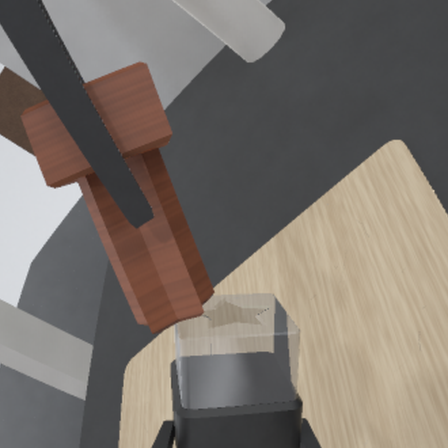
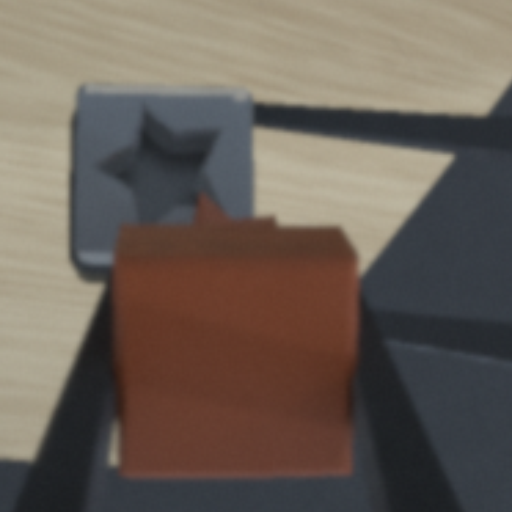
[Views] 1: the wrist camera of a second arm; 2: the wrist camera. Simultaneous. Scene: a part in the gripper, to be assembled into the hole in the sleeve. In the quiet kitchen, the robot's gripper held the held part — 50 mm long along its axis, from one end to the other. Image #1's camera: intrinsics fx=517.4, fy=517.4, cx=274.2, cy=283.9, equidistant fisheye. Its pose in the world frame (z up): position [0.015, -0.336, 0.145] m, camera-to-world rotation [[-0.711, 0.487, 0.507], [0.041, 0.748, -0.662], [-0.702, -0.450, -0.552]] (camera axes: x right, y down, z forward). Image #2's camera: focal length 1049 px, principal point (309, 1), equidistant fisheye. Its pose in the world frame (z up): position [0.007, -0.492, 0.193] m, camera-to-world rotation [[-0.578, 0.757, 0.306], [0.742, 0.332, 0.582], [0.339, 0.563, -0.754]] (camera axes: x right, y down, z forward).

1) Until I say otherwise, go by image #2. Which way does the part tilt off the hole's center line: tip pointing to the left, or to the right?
Right

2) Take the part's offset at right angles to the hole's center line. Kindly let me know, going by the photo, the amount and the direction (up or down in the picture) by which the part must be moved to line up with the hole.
Up, 12.5 mm

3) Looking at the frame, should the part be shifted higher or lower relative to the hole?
Higher

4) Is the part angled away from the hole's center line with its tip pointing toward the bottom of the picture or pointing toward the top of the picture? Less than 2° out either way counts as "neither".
Up

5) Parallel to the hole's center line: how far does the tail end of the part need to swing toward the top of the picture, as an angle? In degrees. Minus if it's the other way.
21

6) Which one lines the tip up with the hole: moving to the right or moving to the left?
Left
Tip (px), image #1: (178, 315)
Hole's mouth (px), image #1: (232, 312)
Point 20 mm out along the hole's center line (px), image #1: (232, 227)
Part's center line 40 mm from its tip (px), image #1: (105, 136)
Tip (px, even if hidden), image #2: (220, 250)
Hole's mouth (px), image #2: (164, 167)
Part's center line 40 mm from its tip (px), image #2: (232, 343)
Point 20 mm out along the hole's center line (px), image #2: (171, 140)
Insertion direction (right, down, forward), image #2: [-0.18, 0.33, 0.93]
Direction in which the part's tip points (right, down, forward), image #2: [-0.11, -0.02, 0.99]
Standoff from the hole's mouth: 2.9 mm
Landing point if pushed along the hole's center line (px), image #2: (218, 252)
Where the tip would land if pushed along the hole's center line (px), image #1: (178, 328)

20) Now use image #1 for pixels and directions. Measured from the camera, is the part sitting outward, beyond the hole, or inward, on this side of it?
Inward

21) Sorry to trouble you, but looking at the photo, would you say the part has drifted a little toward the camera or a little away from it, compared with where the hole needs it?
toward
